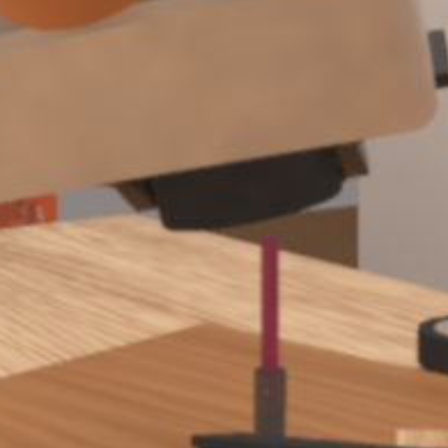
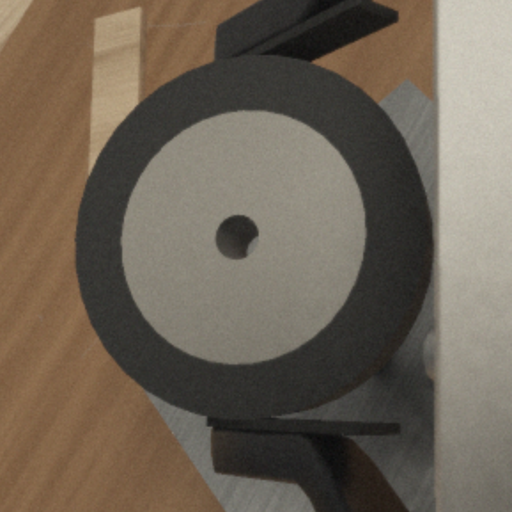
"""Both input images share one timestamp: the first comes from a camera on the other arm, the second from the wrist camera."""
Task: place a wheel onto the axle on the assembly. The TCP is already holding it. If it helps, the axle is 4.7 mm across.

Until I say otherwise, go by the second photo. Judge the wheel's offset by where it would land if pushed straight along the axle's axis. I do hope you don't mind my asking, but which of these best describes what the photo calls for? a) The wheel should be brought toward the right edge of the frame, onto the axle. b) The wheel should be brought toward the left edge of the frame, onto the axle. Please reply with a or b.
a
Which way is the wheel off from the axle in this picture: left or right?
left
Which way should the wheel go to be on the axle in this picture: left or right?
right
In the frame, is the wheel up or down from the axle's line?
It's down from the line in the frame.
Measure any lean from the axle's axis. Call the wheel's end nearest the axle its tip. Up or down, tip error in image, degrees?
Up 12°
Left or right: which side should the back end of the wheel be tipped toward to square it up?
Left
